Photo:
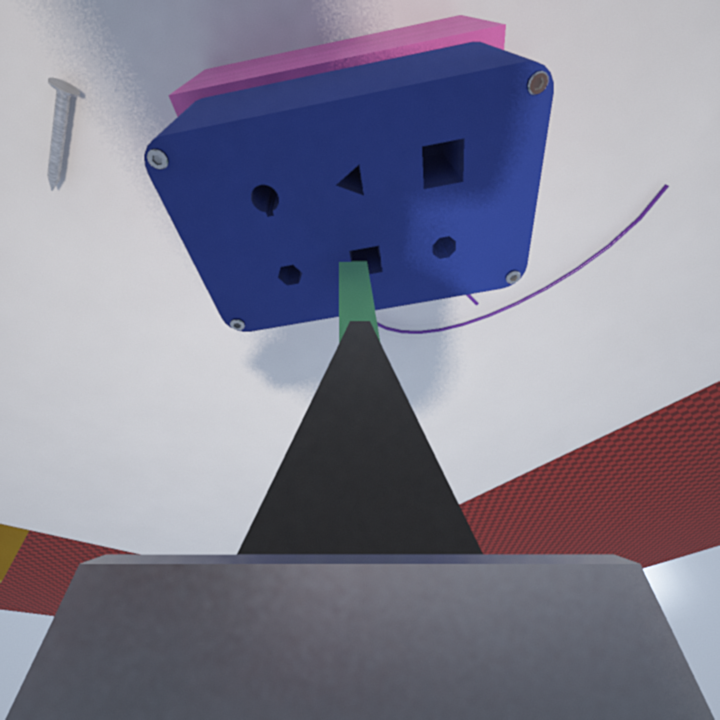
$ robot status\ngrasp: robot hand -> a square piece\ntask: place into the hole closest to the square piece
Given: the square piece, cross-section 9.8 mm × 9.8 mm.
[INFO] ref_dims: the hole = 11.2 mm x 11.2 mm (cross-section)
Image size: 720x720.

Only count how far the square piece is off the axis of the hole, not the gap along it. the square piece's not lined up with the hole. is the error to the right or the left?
to the left
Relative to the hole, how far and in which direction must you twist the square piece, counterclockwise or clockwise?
Twist it 9.1° counterclockwise.
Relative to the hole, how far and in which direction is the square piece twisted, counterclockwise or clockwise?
It's twisted 9.1° clockwise.
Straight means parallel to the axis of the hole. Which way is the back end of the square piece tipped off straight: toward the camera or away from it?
The back end is tipped toward the camera.
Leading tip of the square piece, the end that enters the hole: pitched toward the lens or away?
Away
